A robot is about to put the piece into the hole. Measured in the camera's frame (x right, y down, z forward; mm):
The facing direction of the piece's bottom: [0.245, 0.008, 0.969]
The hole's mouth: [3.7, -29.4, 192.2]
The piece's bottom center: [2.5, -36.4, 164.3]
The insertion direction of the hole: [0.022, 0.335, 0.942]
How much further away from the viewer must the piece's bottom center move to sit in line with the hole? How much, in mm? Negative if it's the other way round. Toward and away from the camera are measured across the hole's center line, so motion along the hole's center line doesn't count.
3
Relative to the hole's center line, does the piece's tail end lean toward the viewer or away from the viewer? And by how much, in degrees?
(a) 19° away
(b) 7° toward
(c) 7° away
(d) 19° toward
d
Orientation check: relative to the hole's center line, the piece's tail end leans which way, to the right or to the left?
Left
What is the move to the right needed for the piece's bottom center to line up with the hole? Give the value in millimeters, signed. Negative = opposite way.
1
